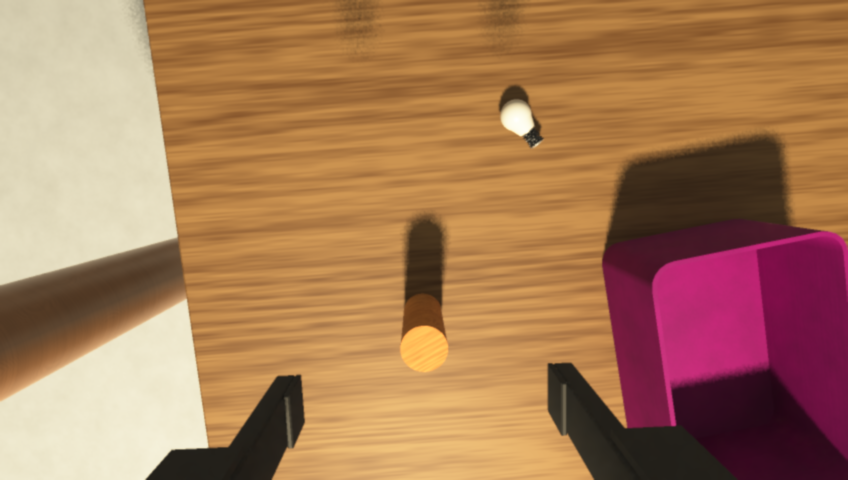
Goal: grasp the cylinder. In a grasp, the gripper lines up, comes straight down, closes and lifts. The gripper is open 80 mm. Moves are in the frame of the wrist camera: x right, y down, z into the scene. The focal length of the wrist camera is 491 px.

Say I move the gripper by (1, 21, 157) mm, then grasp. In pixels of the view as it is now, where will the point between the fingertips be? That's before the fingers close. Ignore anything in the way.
(426, 349)

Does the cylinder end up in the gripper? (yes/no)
yes
